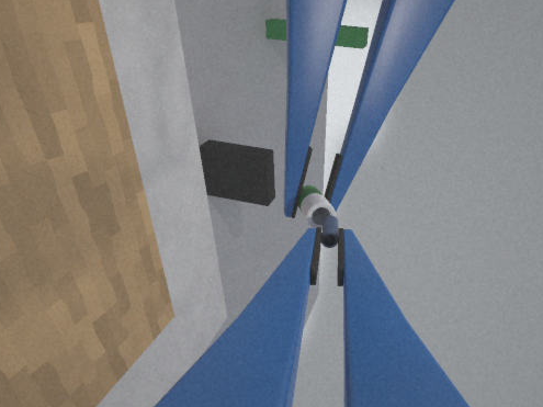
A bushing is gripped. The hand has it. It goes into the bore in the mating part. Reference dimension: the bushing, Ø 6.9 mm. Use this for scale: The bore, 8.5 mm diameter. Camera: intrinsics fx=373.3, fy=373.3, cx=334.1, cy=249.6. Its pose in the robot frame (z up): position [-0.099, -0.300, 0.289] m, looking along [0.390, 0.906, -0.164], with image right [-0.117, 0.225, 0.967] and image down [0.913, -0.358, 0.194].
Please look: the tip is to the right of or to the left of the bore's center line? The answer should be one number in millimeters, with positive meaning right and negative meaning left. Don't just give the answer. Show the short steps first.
Tip at (330, 222), bore at (321, 216)
Gap along the axis ≈ 4.8 mm
Pushed straight in, it lands at (328, 219)
Its miss has a component of 6.6 px right
Scale that way ≈ 2.18 px/mm
Offset = 6.6 / 2.18 = 3.0 mm
Answer: 3.0

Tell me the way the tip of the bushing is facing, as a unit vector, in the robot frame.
[-0.04, 0.98, -0.21]

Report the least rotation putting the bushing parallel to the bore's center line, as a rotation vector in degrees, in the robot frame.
[-16, -1, -2]

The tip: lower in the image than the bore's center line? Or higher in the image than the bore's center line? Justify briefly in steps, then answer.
Tip at (330, 222), bore at (321, 216)
Gap along the axis ≈ 4.8 mm
Pushed straight in, it lands at (328, 219)
Its miss has a component of 2.7 px toward the bottom of the picture
Scale that way ≈ 2.11 px/mm
Offset = 2.7 / 2.11 = 1.3 mm
Answer: Lower

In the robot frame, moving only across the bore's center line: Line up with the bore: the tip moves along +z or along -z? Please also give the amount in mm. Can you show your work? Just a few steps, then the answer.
Move right ≈ -3.0 mm, along [-0.12, 0.47, 0.87]
Move toward the bottom of the picture ≈ -1.3 mm, along [0.99, 0.06, 0.11]
z: -3.0 × 0.87 + -1.3 × 0.11 = -2.8 mm
Answer: 2.8 mm -z

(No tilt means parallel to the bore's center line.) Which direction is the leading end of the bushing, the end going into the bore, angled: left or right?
right
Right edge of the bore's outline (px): (330, 216)
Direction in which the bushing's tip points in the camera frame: [0.02, -0.43, 0.90]
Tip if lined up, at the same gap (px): (324, 220)
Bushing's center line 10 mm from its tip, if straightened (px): (336, 230)
